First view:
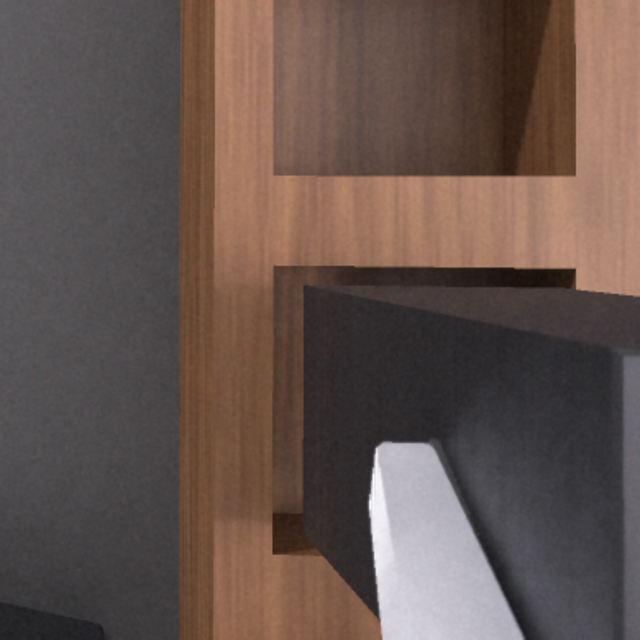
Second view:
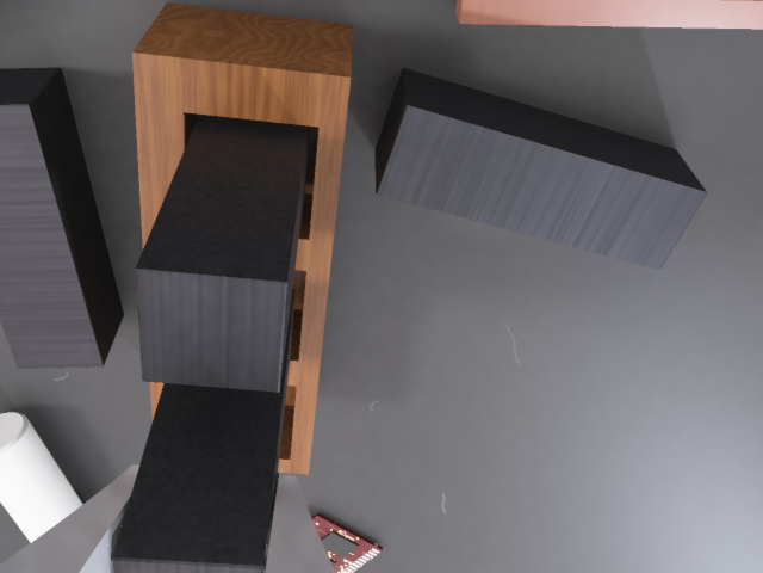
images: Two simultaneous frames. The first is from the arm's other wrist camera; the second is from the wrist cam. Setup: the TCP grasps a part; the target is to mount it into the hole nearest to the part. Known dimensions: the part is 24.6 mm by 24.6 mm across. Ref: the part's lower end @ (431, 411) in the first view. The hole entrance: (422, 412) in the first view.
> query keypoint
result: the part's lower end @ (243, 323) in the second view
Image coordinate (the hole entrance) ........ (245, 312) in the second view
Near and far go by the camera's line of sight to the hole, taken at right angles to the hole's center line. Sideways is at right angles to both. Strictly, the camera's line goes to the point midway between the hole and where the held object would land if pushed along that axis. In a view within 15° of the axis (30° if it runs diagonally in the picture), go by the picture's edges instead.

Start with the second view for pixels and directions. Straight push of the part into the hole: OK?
Yes. It's lined up and straight, so slide it straight in.
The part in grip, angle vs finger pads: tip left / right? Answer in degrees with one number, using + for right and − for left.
0
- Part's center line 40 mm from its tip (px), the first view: (580, 479)
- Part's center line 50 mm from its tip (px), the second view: (214, 474)
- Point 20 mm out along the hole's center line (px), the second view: (234, 363)
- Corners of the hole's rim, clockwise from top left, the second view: (186, 259), (306, 271), (298, 361), (187, 351)
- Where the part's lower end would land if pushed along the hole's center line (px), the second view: (245, 314)
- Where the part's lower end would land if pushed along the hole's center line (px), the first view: (421, 407)
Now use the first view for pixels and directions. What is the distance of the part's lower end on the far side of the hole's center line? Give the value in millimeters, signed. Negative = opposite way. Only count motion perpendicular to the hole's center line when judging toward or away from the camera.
-0.3
